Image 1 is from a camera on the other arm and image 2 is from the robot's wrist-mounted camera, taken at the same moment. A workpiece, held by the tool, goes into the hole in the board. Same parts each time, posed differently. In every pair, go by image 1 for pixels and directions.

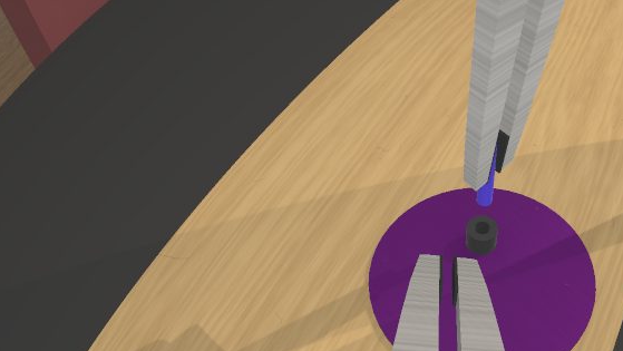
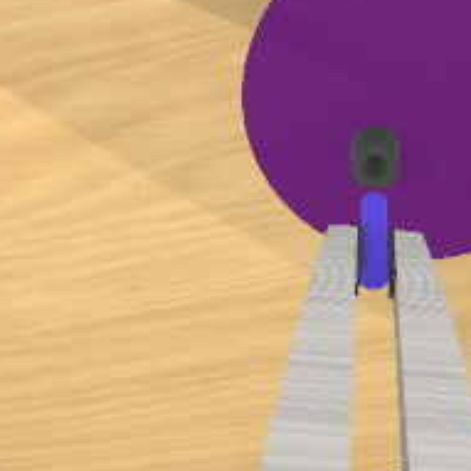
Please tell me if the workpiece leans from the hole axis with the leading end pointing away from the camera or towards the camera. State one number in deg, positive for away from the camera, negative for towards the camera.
0.0
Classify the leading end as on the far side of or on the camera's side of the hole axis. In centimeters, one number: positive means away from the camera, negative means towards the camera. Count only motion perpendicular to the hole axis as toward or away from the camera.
0.00
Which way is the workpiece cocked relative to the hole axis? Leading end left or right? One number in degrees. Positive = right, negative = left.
0.0
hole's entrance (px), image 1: (482, 227)
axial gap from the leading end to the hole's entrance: 1.97 cm

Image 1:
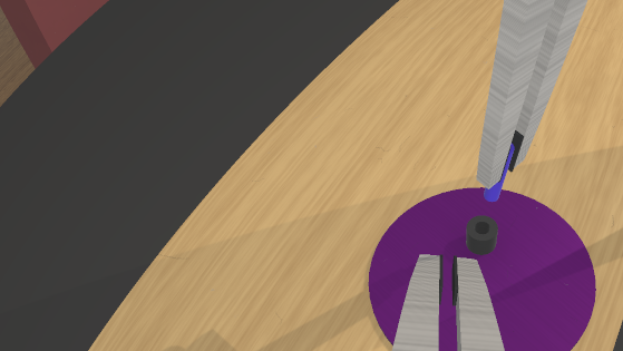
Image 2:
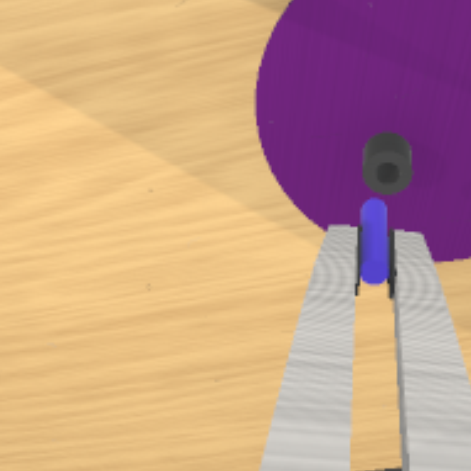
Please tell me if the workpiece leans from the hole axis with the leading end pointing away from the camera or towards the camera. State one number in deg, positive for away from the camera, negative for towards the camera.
4.7
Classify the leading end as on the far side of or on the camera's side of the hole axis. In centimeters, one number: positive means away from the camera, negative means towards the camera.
0.26
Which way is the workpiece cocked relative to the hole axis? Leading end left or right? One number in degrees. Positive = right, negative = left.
-6.8
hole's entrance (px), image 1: (482, 227)
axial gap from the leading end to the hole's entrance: 2.01 cm

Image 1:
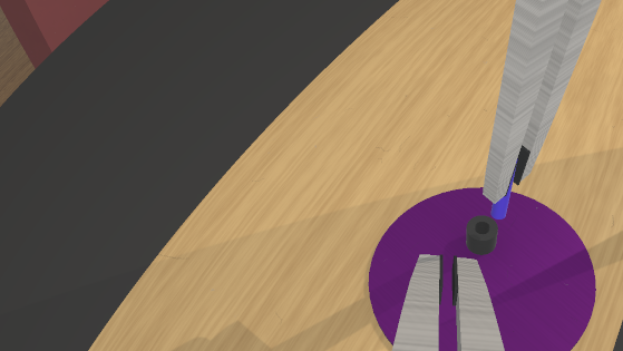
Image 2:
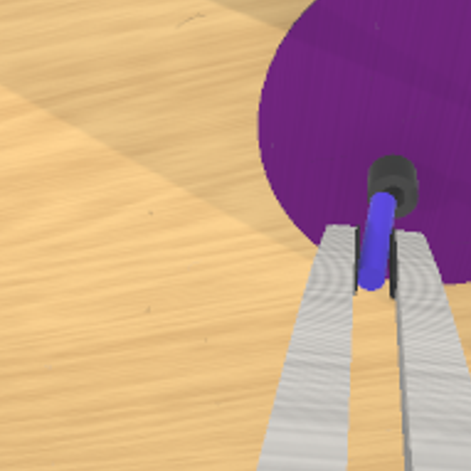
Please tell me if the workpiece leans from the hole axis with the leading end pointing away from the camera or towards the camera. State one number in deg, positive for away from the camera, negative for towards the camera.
-4.2
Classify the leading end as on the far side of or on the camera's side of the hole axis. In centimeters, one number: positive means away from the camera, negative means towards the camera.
-0.06
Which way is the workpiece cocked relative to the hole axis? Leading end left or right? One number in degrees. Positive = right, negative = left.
-3.3
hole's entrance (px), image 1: (482, 227)
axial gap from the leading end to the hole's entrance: 1.20 cm
